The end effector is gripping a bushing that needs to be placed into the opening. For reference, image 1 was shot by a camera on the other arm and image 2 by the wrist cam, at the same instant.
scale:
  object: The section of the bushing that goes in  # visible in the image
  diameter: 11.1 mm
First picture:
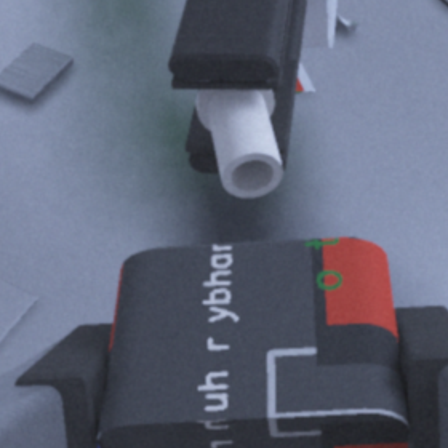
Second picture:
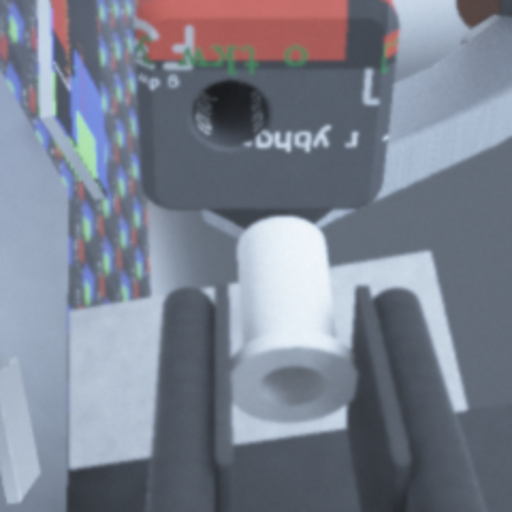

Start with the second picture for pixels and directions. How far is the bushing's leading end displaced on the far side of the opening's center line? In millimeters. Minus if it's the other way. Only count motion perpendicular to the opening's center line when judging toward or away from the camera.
2
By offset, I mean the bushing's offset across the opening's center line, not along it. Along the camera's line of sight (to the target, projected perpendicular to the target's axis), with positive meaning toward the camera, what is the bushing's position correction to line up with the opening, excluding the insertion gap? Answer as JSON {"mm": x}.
{"mm": 2}
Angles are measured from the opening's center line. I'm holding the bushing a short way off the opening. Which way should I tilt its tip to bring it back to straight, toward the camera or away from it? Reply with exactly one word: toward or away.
away
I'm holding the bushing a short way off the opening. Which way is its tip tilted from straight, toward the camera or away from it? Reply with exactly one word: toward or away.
toward
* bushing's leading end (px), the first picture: (252, 175)
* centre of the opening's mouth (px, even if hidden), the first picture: (267, 330)
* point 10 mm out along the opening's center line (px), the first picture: (267, 281)
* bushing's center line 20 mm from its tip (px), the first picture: (235, 103)
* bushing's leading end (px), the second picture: (281, 247)
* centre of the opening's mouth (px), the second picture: (230, 116)
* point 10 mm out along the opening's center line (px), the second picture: (231, 152)
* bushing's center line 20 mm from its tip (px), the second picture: (292, 378)
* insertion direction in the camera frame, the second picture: [-0.01, -0.54, 0.84]
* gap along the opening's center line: 29 mm
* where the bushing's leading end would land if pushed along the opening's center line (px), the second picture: (269, 127)
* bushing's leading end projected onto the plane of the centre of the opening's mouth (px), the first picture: (251, 309)
